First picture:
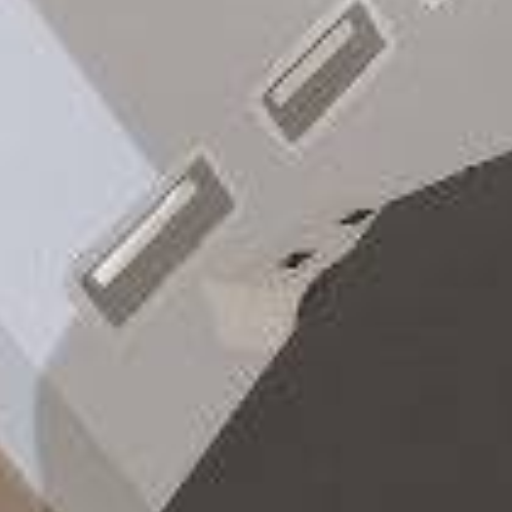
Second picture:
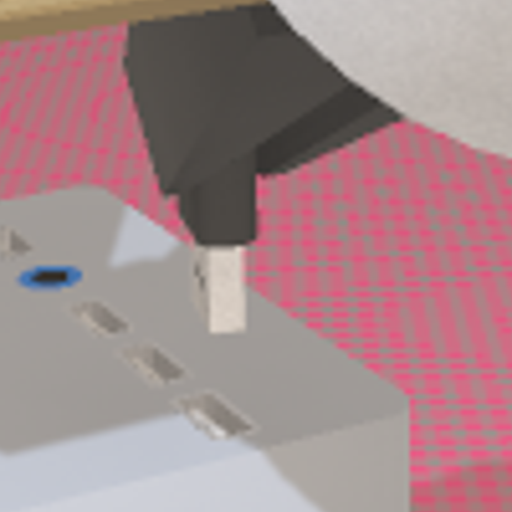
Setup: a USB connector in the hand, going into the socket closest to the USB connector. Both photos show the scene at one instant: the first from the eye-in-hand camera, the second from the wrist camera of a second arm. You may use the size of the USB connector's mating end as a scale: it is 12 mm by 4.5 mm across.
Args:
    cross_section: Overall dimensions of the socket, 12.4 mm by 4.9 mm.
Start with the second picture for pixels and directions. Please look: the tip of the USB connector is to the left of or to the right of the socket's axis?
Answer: Right

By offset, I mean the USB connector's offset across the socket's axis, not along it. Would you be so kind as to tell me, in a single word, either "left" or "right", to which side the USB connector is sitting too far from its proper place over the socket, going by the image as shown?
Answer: right

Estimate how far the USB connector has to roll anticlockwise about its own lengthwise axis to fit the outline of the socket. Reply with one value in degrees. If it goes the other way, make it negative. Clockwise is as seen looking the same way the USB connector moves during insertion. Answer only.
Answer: 16

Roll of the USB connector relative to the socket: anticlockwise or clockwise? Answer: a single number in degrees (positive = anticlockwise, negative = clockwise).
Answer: -16

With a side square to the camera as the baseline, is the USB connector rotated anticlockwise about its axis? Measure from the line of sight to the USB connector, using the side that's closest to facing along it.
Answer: Yes

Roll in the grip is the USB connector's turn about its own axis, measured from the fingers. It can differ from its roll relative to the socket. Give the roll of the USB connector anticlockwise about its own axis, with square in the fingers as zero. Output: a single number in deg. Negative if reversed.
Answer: -16
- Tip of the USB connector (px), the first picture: (279, 265)
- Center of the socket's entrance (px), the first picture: (160, 240)
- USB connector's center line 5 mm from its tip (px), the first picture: (330, 269)
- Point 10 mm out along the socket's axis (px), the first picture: (242, 248)
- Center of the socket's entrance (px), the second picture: (214, 415)
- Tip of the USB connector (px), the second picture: (218, 317)
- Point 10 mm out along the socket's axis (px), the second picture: (211, 343)
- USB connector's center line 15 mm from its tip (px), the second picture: (215, 203)
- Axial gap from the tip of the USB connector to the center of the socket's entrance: 13.3 mm
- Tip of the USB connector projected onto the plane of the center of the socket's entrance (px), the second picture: (222, 413)
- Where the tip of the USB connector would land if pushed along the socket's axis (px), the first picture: (166, 253)
